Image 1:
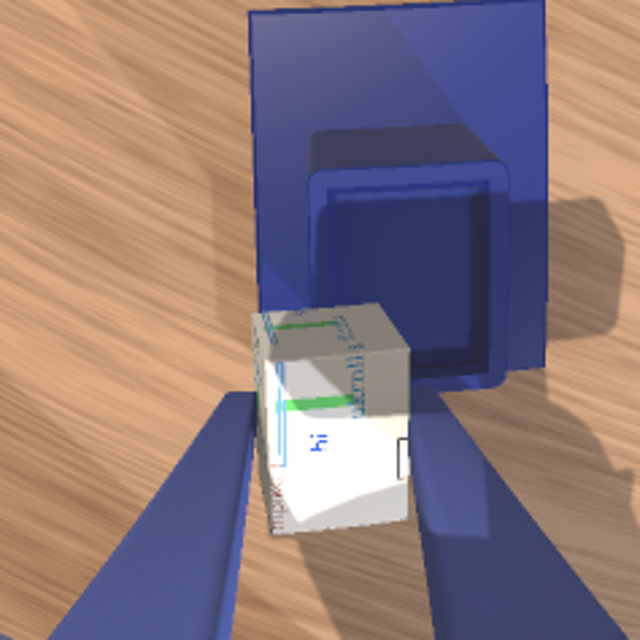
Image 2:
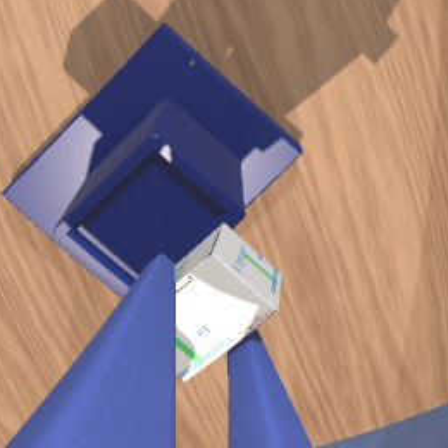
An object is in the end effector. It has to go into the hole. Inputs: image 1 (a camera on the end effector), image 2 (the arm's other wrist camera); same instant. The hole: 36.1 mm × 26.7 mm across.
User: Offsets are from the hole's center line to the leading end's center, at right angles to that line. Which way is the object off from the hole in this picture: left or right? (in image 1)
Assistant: left

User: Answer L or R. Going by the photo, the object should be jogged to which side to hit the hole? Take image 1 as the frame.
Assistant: R

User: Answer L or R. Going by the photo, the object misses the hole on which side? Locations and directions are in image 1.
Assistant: L

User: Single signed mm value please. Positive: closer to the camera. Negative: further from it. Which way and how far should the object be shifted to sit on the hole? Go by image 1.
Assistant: 7.7

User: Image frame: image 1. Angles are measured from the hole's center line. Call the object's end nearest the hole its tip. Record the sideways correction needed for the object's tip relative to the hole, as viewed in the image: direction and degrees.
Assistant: Right, 9°

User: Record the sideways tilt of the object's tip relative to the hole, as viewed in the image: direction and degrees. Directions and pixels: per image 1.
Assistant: Left, 9°

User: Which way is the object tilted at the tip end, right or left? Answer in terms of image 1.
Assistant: Left
